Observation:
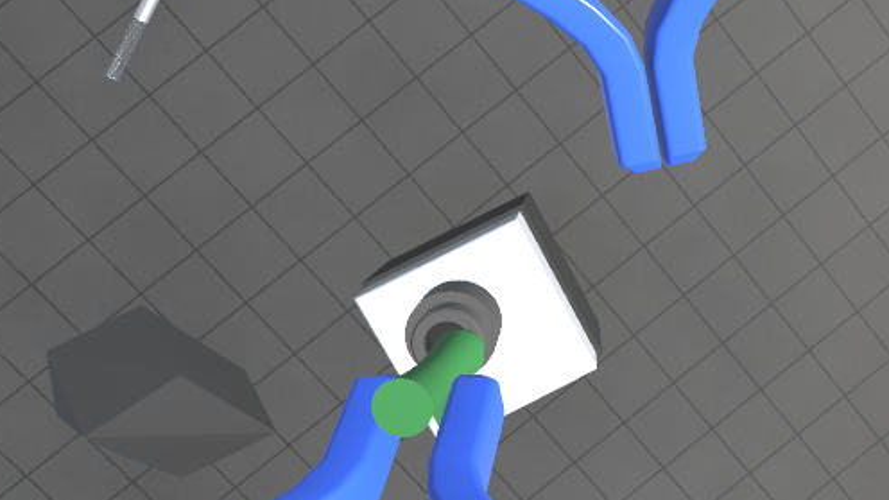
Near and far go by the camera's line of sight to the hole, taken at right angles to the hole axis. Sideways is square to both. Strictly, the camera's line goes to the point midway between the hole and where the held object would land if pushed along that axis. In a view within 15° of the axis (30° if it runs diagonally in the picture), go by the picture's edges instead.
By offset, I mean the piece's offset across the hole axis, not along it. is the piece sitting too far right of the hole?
yes
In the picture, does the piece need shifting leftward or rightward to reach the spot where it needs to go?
It needs shifting leftward.
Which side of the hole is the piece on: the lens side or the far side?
the lens side
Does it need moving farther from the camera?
Yes.
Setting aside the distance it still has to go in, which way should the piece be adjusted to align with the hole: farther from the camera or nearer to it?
Farther
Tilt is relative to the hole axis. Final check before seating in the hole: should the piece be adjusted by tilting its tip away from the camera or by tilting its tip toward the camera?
It should be adjusted by tilting its tip 4.2° away from the camera.
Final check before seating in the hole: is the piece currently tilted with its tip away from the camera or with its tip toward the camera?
It is tilted with its tip 4.2° toward the camera.
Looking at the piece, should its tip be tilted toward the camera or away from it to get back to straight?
away
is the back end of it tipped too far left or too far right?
left
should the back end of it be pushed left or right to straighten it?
right
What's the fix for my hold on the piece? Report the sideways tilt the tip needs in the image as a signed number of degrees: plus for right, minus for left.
-7.5°
